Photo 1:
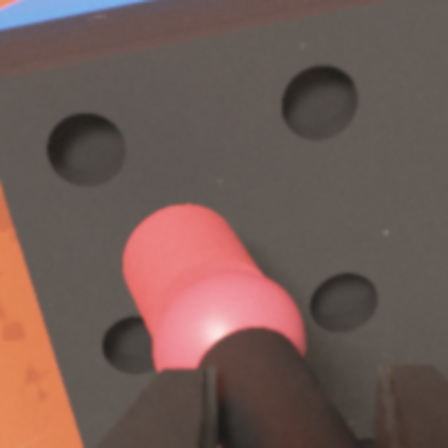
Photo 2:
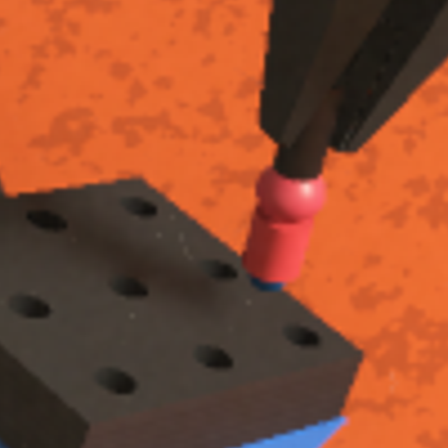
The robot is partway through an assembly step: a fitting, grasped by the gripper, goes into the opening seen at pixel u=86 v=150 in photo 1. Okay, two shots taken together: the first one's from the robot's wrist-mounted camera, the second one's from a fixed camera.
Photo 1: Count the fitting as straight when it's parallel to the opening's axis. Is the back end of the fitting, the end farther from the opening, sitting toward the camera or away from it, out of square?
Toward the camera
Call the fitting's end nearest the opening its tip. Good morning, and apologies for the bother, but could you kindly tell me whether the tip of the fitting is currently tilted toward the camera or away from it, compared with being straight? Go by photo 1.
Away
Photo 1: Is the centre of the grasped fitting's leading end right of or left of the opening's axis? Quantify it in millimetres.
Right, 9.9 mm
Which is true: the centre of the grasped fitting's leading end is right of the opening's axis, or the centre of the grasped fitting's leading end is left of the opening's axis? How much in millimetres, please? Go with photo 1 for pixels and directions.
Right, 9.9 mm
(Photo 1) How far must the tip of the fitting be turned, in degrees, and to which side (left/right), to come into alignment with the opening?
10 degrees, right
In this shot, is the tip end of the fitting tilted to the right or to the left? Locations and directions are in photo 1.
It's tilted to the left.
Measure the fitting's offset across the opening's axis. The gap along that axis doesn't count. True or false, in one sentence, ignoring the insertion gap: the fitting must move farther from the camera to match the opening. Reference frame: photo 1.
False, it must not move farther from the camera.
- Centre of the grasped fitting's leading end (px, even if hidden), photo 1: (171, 242)
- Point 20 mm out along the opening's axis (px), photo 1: (89, 217)
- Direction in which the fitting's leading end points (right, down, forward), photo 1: [-0.29, -0.54, 0.79]
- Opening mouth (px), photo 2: (301, 336)
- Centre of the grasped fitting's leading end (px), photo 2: (266, 282)
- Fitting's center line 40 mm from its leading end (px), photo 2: (301, 150)
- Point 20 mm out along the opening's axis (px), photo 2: (327, 269)
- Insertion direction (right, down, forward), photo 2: [-0.37, 0.89, 0.27]
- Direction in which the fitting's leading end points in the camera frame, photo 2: [-0.28, 0.87, 0.42]
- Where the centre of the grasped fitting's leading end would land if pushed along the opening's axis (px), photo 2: (251, 320)
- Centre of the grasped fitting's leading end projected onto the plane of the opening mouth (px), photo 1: (164, 204)
